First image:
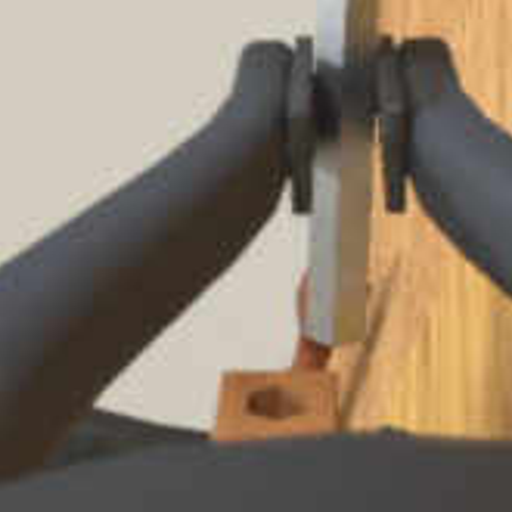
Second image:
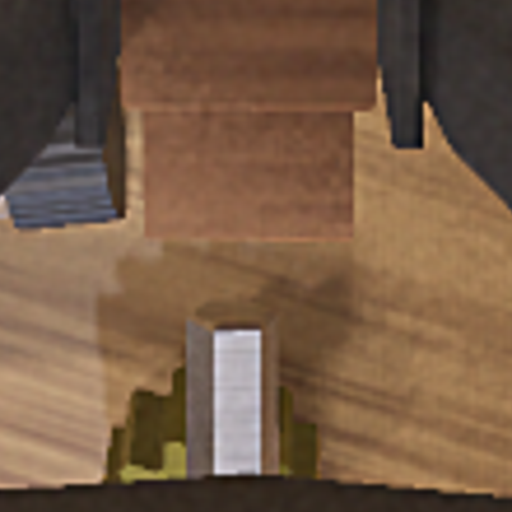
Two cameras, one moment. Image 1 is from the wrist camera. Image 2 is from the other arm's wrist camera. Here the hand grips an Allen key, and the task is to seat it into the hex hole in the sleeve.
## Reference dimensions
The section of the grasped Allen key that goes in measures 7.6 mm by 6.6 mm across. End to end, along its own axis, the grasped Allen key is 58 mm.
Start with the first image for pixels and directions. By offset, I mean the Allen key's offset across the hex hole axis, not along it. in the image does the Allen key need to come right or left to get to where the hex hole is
left

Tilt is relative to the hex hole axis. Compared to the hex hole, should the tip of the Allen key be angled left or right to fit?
Right.

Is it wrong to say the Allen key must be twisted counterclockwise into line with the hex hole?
No

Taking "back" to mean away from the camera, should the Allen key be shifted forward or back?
back

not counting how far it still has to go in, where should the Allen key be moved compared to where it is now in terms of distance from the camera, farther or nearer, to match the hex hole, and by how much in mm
farther, 1.6 mm

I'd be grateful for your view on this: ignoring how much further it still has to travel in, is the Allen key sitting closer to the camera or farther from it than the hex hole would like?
closer
